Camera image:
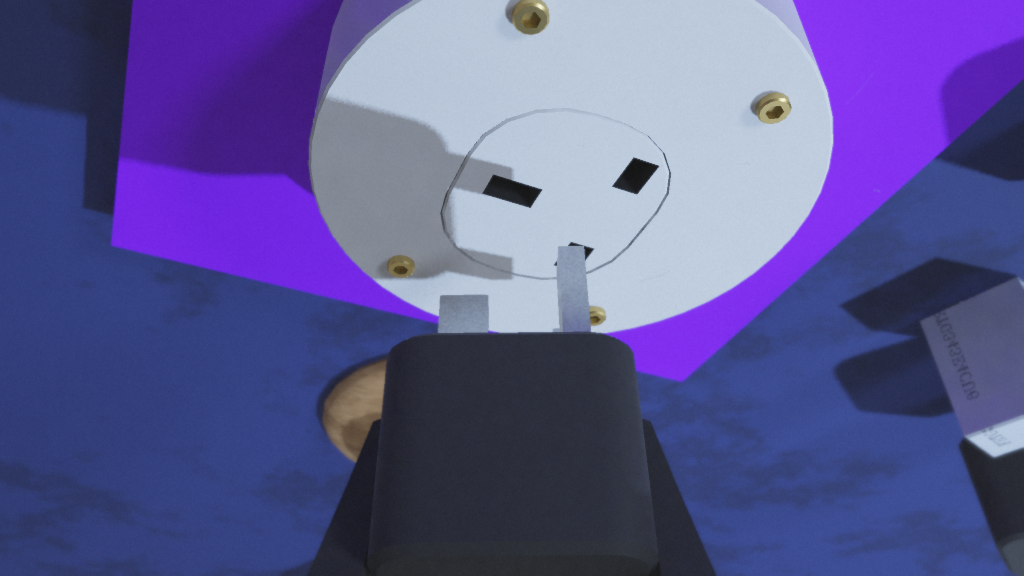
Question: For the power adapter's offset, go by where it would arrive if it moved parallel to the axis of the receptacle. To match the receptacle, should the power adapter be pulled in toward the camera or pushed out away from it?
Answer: Pulled in
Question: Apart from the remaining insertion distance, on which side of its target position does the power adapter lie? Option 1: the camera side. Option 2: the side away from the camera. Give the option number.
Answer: 2
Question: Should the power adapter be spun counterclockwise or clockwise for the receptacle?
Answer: Clockwise
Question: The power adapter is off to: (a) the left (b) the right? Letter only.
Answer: a
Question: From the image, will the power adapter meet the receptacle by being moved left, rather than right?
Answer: No
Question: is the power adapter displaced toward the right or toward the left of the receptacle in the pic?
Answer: toward the left
